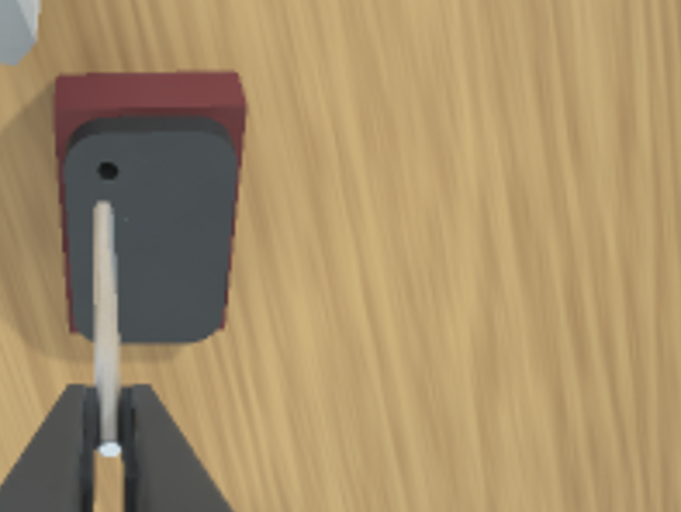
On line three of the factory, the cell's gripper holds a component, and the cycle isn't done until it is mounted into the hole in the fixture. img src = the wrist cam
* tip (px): (103, 208)
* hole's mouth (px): (107, 172)
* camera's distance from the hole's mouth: 19.3 cm
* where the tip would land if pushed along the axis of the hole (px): (103, 171)
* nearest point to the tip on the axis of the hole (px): (107, 209)
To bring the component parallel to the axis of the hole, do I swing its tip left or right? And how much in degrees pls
right, 1°
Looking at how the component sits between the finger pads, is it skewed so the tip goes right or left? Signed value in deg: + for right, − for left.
-1
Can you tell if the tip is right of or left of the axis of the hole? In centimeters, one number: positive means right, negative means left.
-0.11
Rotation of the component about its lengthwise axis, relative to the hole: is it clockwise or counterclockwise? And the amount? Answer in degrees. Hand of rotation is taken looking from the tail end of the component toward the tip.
Hard to tell from this view: probably between 27° clockwise and 24° counterclockwise. A closer look or another angle would help.
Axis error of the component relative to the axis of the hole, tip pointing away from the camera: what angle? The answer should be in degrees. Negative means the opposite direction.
0
